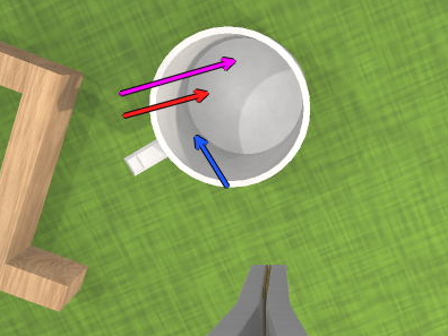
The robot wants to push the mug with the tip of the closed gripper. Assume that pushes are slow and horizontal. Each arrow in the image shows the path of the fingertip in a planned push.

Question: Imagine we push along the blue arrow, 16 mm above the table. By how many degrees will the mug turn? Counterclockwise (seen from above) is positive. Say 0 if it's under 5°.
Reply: -17
